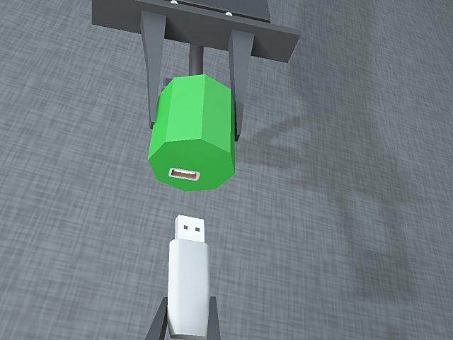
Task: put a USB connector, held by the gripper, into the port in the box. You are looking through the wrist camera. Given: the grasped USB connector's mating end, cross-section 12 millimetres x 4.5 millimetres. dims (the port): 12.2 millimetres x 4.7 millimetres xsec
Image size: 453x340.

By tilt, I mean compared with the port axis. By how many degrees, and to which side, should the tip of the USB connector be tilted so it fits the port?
4° to the right
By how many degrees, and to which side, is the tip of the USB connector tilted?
4° to the left
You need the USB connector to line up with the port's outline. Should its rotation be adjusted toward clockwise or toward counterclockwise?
It should be adjusted toward counterclockwise.
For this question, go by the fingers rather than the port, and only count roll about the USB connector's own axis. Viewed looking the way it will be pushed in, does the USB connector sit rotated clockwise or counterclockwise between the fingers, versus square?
clockwise
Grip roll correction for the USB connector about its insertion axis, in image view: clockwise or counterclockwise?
counterclockwise
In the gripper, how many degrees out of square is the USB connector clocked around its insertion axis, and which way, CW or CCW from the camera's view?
27° CW
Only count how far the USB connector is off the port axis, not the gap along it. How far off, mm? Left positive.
-4.2 mm
